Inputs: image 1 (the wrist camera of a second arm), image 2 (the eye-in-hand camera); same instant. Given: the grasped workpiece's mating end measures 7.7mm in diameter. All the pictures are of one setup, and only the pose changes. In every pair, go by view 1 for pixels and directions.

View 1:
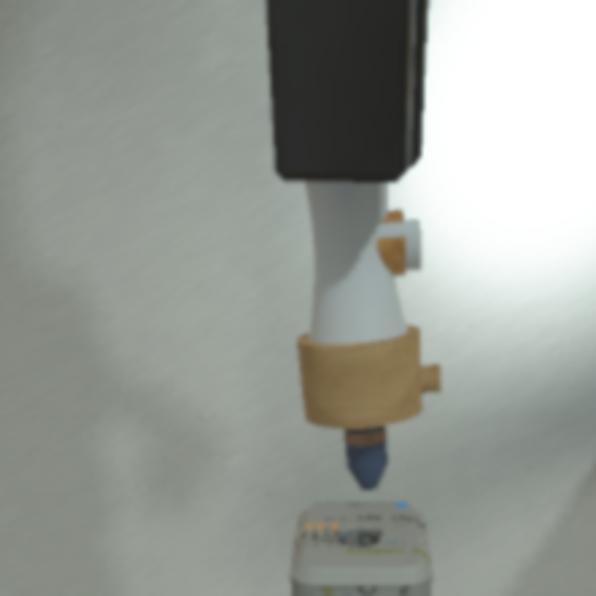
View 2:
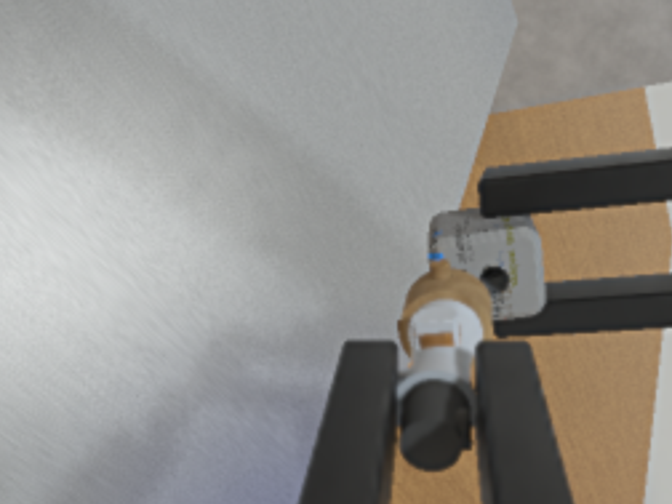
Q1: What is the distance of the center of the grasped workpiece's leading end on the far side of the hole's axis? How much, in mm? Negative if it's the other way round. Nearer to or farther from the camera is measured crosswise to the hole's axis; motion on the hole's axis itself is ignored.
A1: 11.2
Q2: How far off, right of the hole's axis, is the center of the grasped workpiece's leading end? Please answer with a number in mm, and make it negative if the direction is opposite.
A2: 1.8
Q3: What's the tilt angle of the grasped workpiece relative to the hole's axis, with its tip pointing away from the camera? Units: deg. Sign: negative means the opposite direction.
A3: -4.4
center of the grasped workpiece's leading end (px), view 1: [369, 487]

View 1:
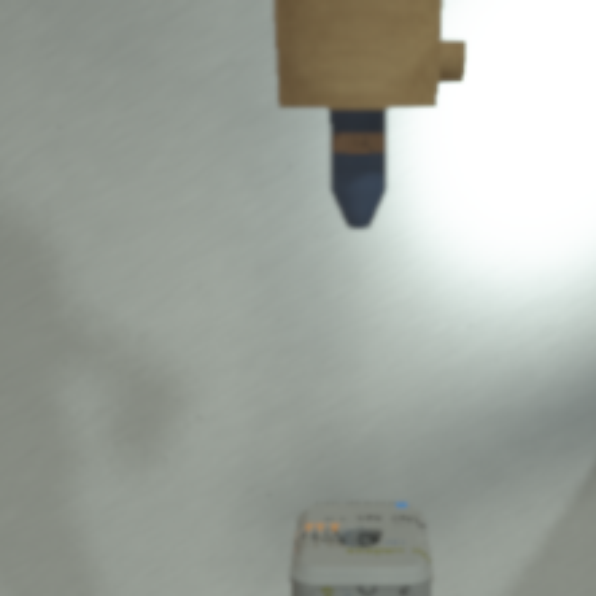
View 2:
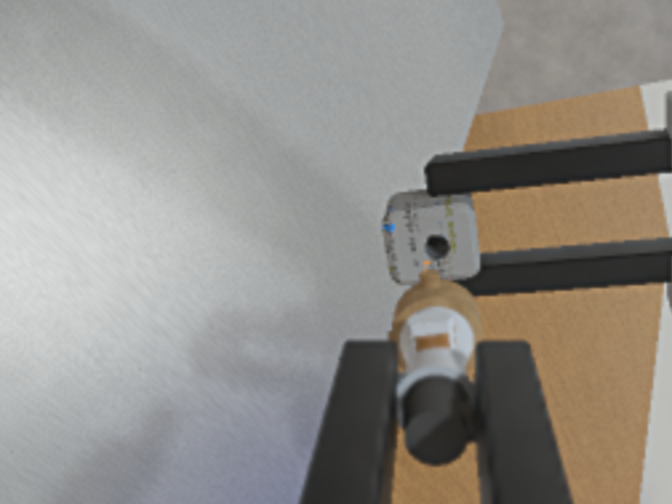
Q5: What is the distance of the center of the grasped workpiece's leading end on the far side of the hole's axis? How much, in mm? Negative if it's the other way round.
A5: 0.0
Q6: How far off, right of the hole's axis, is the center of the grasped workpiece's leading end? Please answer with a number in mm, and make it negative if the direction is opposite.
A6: 0.0
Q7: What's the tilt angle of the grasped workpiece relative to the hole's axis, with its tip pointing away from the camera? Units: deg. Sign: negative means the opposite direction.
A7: 0.0
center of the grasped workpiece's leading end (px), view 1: [358, 227]

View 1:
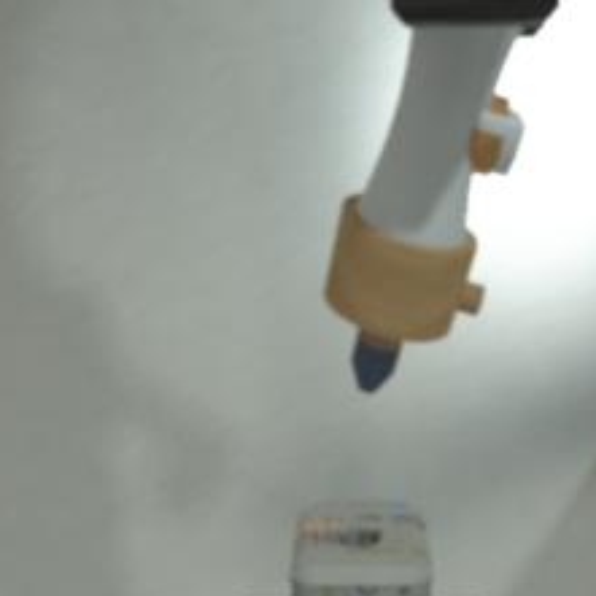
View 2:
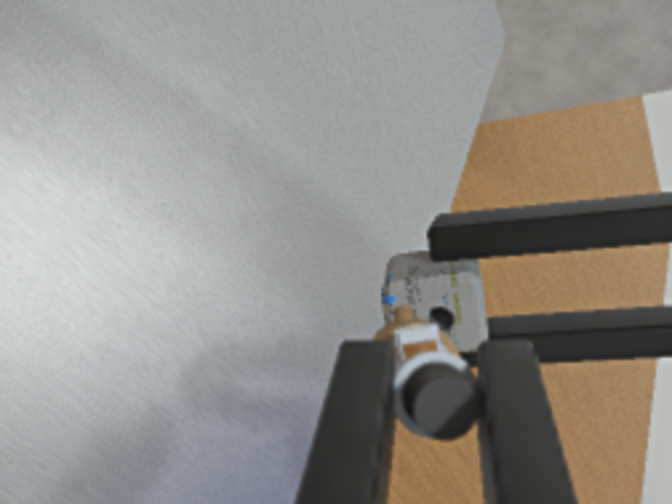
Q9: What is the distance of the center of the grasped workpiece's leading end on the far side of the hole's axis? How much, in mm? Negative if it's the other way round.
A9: 10.0
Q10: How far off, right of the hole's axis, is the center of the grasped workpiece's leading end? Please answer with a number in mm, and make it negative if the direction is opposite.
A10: 1.3
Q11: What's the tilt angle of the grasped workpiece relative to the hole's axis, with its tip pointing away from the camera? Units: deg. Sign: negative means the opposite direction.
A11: 10.9
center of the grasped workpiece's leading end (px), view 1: [366, 388]

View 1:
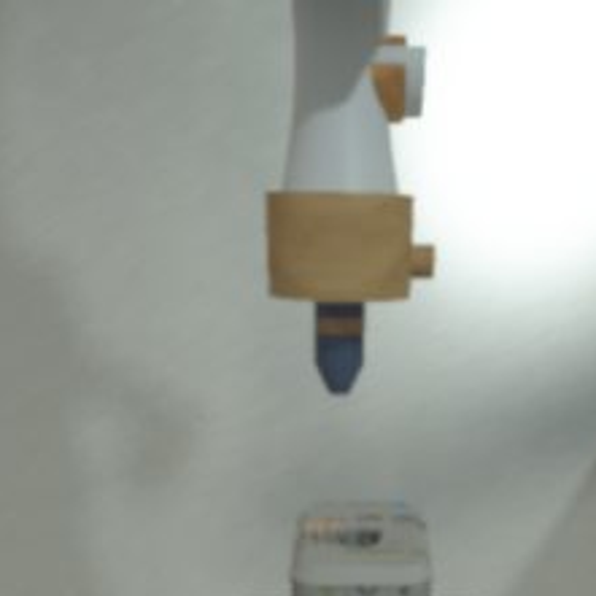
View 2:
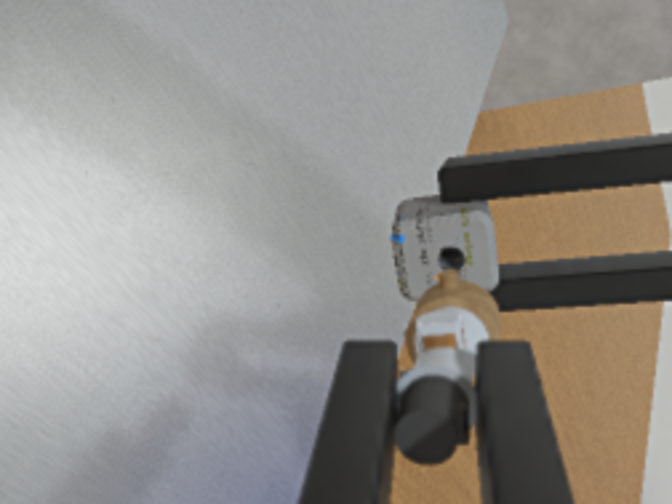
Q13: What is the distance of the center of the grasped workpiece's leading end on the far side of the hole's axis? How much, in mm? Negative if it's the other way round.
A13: -1.9
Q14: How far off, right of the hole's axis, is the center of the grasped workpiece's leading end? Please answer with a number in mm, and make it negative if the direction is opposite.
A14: -3.2
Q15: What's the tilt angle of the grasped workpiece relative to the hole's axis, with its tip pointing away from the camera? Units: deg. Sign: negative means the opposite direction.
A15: -6.6
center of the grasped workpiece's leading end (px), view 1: [339, 393]
